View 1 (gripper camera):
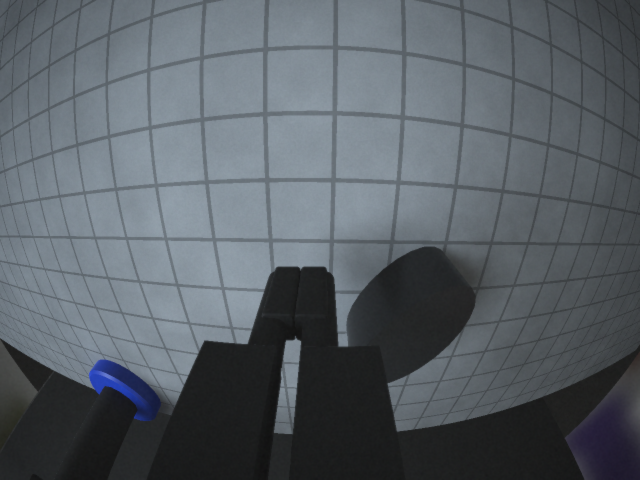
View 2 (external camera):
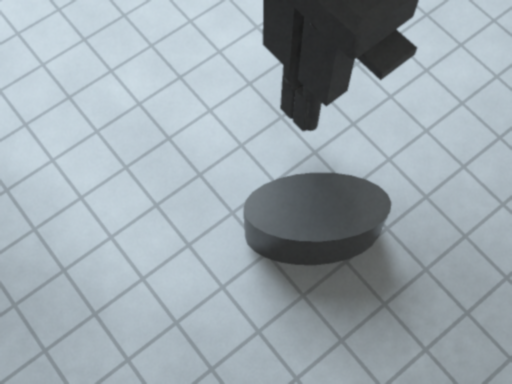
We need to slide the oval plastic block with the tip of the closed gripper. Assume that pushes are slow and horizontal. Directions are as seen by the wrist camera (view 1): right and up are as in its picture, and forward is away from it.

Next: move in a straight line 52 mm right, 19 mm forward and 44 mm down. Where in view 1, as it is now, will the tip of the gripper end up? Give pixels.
(398, 350)

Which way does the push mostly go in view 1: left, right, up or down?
right

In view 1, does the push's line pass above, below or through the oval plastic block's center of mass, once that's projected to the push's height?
Below it

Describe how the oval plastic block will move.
It slides, and turns counterclockwise by about 35° (seen from above).

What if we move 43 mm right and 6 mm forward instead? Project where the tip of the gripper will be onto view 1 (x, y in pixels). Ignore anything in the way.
(393, 275)

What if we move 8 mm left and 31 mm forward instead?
(290, 270)

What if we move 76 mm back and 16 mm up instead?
(269, 245)
